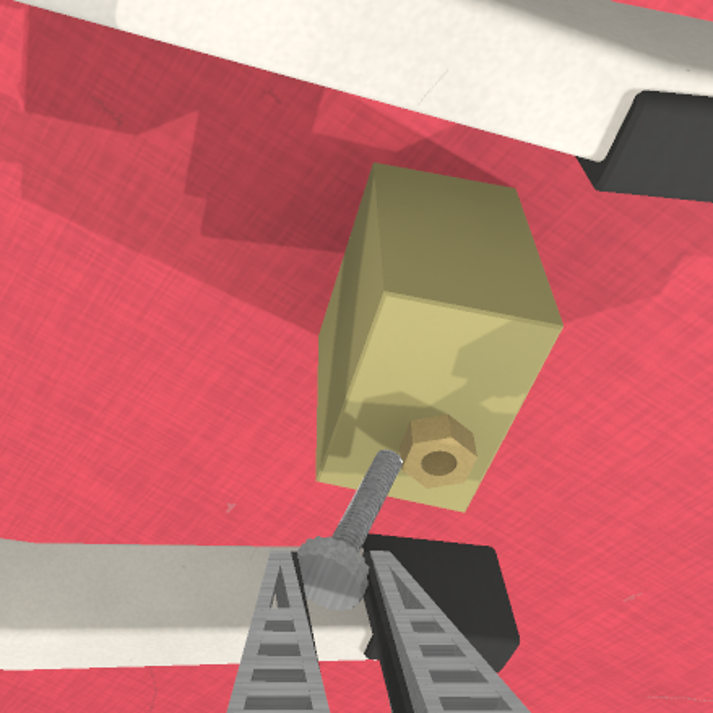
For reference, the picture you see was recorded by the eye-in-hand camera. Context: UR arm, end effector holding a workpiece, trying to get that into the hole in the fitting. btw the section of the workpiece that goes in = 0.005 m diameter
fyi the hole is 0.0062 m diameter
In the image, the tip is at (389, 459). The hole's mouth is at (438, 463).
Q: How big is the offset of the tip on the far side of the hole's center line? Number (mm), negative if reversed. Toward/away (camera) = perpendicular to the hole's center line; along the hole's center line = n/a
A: -2.6
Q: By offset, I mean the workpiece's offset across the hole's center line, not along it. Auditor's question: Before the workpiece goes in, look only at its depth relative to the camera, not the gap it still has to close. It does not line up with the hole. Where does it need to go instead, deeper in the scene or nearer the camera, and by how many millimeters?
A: Deeper in the scene, 2.6 mm
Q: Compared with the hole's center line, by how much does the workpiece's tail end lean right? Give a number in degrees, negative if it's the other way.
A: -19.7
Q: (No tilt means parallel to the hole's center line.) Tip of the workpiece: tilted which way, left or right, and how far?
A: 19.7° to the right
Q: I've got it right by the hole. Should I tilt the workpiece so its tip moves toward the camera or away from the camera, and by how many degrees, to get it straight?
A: Tip toward the camera, 6.0°
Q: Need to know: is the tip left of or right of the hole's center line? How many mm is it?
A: left, 8.5 mm
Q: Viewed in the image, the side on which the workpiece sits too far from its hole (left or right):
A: Left
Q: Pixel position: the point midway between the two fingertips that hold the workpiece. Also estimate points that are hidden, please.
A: (327, 562)
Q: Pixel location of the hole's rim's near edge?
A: (437, 451)
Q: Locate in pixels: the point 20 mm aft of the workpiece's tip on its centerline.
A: (352, 530)
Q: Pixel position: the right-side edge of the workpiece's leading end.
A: (402, 461)
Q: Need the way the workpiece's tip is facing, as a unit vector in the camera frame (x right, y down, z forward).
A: [0.52, -0.52, 0.68]
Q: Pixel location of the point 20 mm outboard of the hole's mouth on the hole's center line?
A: (450, 547)
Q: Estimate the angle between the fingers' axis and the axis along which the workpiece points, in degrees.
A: 30.9°
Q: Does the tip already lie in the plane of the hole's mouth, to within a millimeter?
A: yes
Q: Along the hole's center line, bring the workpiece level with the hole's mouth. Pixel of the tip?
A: (389, 456)
